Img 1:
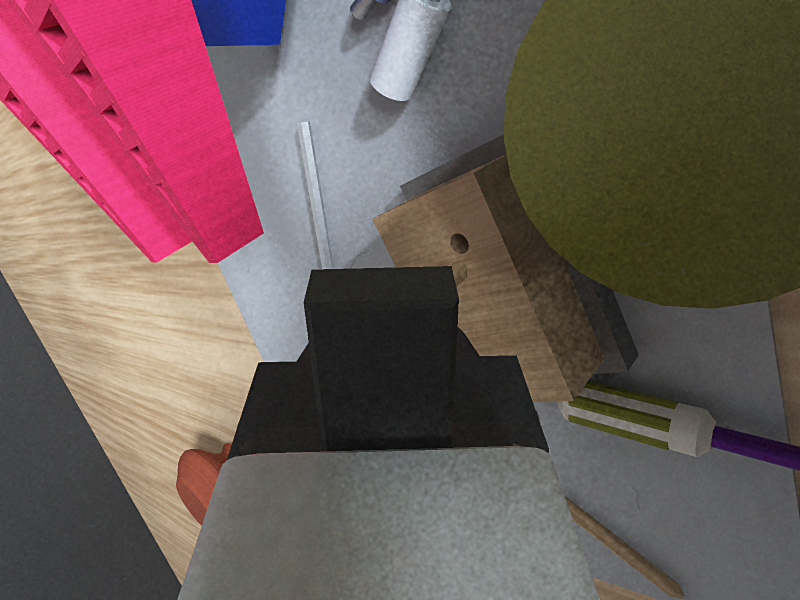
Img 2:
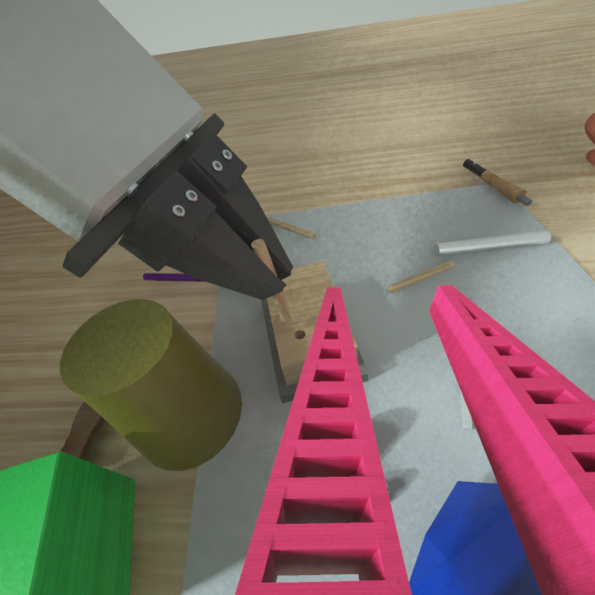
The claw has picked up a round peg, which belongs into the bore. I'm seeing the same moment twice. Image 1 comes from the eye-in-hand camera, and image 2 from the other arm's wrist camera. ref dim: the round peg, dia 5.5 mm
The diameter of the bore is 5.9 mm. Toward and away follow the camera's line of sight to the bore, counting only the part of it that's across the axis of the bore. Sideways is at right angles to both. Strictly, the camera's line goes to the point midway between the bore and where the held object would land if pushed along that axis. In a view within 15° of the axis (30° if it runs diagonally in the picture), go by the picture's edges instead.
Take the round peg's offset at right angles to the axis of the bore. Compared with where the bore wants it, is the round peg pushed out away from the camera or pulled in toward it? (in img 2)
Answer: Pushed out
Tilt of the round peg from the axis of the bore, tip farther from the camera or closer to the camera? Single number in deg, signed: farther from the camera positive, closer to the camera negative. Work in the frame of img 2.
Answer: -1.2
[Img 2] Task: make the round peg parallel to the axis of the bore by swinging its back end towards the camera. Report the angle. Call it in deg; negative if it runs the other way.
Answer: 1.2
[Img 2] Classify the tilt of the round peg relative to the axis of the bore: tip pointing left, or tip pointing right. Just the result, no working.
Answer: Right
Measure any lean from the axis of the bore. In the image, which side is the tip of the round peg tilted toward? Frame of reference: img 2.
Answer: Right
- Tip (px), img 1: (463, 266)
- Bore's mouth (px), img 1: (459, 243)
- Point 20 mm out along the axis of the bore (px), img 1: (414, 274)
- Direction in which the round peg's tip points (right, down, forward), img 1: [0.54, -0.44, 0.71]
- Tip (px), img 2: (288, 321)
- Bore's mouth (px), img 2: (299, 334)
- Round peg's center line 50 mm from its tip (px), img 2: (260, 250)
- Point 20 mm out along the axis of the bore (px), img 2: (295, 311)
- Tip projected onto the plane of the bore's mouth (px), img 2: (289, 329)
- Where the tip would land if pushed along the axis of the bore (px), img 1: (479, 255)
